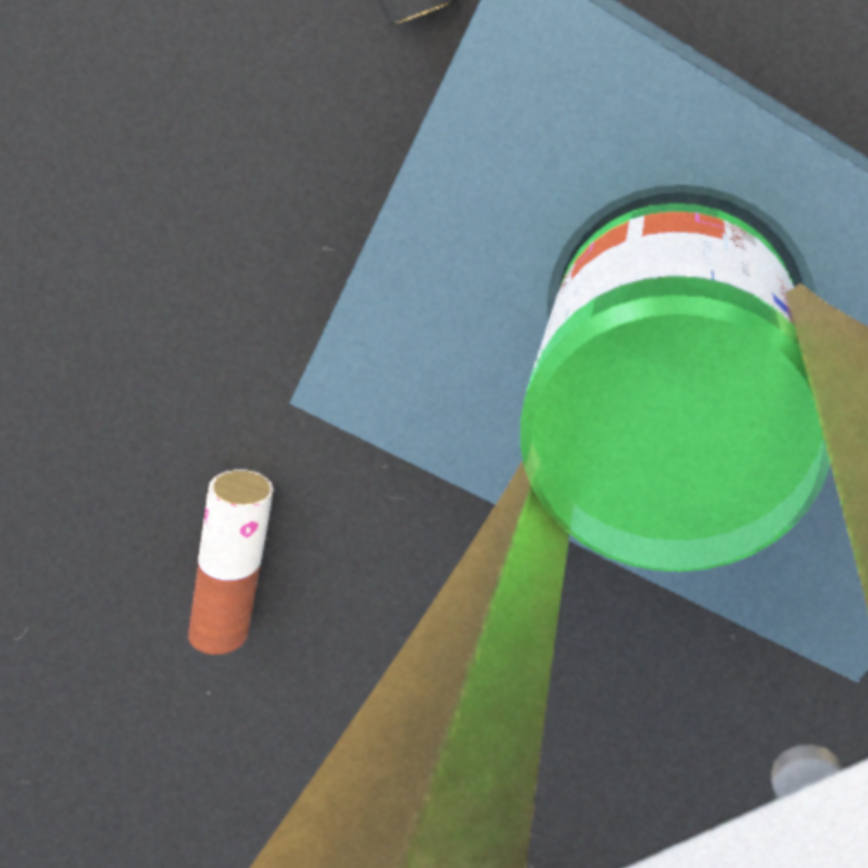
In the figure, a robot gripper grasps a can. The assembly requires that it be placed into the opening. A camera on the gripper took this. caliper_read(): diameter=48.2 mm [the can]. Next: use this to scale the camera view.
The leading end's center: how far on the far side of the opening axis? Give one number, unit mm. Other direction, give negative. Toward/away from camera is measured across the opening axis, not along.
-1.3
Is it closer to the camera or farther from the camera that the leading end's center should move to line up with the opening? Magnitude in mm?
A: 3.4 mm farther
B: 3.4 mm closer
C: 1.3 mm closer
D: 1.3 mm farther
D
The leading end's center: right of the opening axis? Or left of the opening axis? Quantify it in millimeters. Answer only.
left, 0.8 mm
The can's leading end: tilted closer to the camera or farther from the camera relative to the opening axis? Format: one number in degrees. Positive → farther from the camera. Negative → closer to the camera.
+2.5
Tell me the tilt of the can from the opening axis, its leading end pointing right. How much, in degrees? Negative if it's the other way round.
-2.0
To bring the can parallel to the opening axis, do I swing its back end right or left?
left
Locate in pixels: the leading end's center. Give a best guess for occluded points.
(677, 316)
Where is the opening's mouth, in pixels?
(681, 315)
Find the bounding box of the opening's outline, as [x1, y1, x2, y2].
[557, 195, 806, 422]
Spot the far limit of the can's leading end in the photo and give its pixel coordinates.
(668, 412)
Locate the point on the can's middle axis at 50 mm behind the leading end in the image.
(676, 438)
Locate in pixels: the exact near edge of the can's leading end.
(686, 211)
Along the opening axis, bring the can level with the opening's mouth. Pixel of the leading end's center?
(677, 309)
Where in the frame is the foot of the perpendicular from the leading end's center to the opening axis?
(680, 322)
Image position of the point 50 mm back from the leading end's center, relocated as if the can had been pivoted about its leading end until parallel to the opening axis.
(664, 450)
